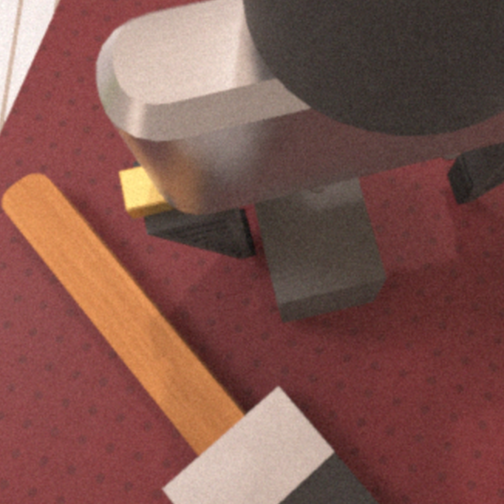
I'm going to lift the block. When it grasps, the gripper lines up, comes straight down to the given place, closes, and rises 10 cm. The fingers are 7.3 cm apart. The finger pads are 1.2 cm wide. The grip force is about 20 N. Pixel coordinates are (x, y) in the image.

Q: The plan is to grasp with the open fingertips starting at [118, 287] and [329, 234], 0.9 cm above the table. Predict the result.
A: A finger hits the block on the way in.
